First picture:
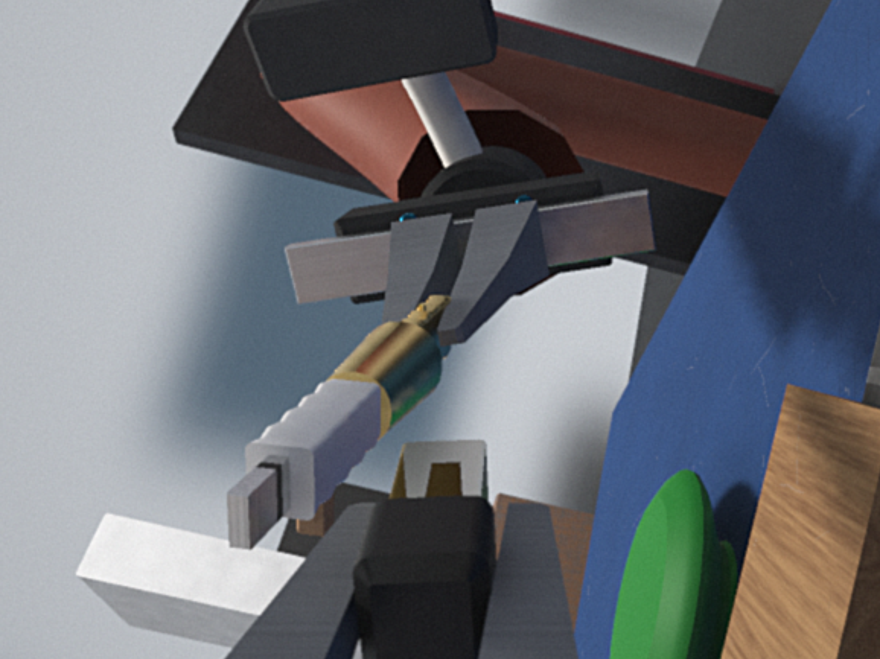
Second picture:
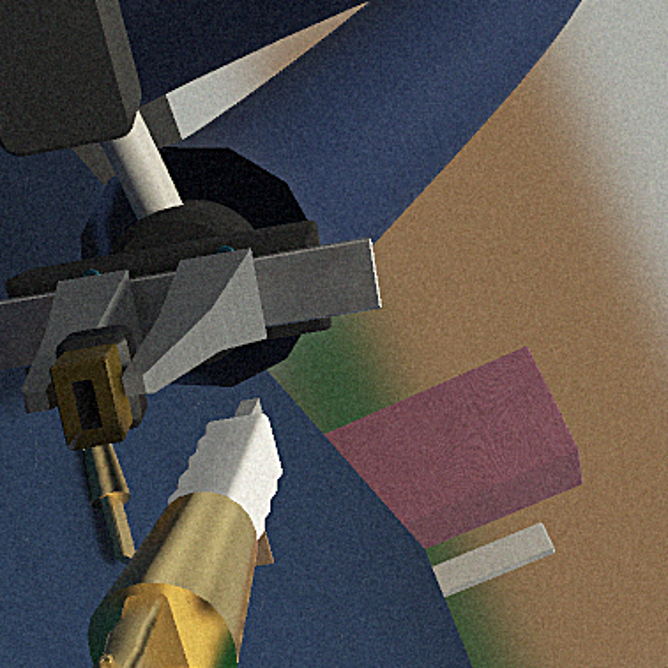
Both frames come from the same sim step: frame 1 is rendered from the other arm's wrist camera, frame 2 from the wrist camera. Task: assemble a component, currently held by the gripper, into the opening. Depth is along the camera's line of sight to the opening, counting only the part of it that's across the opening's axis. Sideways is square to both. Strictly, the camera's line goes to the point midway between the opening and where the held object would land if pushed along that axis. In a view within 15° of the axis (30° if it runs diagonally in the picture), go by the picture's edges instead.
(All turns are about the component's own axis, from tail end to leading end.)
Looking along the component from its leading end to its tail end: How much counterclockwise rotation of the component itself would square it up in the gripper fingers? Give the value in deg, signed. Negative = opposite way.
12
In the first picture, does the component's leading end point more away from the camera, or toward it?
toward
